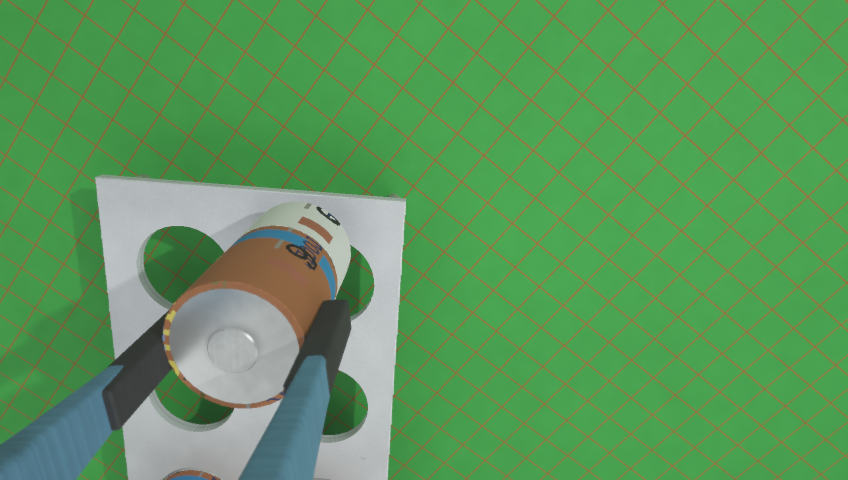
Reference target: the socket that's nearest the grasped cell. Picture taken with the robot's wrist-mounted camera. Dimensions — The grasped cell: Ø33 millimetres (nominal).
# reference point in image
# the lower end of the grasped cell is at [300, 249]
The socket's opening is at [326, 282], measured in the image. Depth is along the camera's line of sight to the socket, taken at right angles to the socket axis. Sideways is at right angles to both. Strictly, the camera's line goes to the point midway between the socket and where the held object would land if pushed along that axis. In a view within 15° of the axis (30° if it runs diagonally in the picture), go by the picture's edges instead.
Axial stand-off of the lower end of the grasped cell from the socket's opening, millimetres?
12.4 mm

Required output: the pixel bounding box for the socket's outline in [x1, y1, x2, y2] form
[279, 237, 374, 326]

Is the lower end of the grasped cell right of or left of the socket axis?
left

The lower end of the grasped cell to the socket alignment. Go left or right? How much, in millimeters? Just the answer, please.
13.1 mm right

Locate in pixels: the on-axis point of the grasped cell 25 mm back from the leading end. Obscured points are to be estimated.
[279, 281]

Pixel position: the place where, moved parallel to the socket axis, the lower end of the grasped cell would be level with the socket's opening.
[309, 238]

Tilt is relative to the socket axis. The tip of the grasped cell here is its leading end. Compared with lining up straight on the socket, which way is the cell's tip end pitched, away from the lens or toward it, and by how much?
Toward the lens, 2°

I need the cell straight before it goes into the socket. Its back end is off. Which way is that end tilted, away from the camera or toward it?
Away from the camera.

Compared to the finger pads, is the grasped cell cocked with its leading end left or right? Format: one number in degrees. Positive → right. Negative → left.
1

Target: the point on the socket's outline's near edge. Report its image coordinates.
[349, 244]

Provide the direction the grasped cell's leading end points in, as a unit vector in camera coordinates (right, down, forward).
[0.05, -0.34, 0.94]

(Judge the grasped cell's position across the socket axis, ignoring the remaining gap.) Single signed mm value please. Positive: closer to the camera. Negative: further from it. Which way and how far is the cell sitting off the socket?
11.6

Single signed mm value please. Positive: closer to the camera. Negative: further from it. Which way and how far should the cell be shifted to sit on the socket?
-11.6

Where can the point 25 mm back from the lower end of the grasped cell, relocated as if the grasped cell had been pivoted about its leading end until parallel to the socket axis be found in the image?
[280, 279]
